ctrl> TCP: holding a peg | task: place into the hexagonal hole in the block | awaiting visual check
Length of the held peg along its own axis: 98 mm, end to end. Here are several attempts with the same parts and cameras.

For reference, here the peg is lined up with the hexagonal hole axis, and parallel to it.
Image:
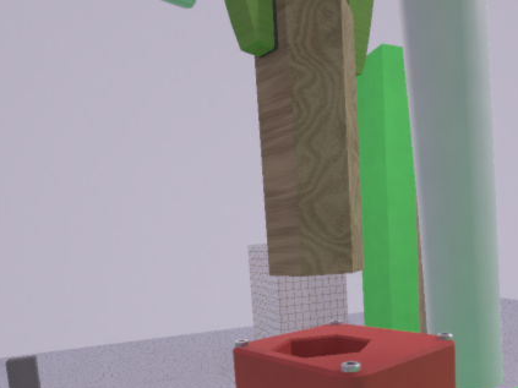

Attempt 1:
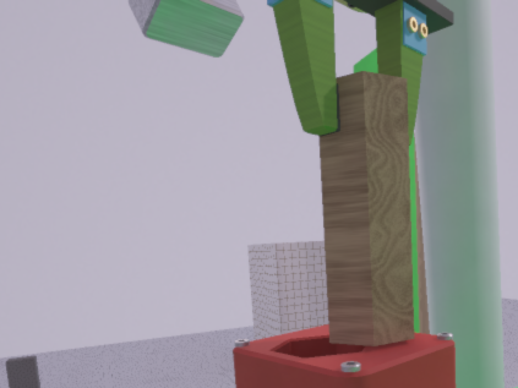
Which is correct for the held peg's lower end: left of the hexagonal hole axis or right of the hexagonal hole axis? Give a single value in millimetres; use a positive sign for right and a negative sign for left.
20.3
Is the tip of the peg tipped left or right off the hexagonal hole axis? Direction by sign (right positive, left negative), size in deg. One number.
0
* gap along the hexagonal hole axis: 2.0 mm

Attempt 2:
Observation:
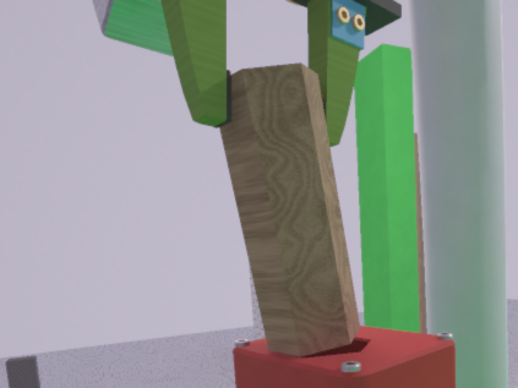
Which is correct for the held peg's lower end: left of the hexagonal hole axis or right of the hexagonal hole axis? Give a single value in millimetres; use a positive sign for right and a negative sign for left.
-2.4
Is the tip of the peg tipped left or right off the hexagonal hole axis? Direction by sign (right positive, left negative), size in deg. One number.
7
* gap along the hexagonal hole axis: 3.0 mm

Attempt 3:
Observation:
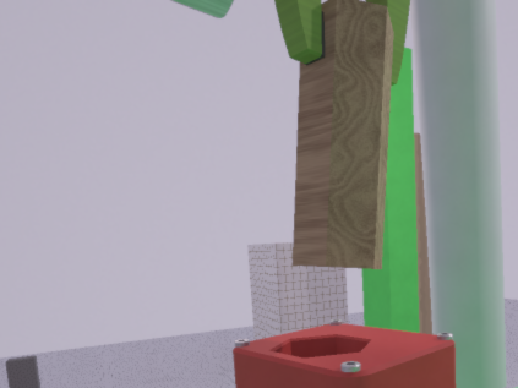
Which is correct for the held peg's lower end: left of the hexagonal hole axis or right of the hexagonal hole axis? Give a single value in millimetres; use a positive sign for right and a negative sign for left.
8.5
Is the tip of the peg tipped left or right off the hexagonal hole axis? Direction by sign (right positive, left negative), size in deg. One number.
-5
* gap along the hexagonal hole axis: 31.0 mm

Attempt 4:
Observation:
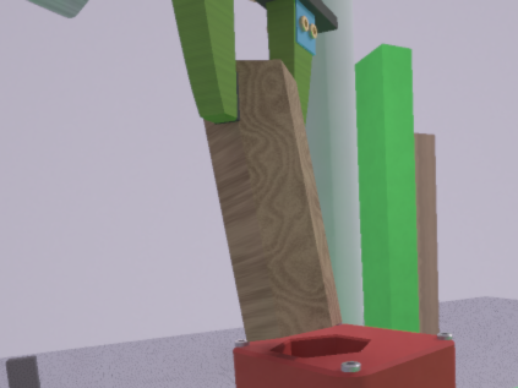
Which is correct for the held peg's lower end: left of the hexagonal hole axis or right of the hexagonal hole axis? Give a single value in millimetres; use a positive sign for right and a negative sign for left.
-9.9
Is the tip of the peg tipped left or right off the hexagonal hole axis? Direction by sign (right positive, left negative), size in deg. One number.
8
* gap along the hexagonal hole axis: 7.5 mm

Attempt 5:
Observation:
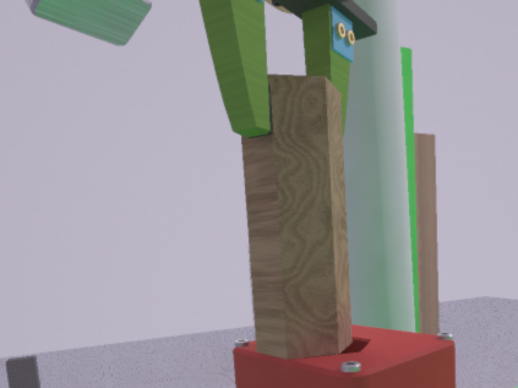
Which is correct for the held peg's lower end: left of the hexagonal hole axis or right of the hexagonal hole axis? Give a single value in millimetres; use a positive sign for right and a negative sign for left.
-6.6
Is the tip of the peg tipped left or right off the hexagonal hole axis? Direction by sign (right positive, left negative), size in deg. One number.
0
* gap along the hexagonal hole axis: 0.1 mm
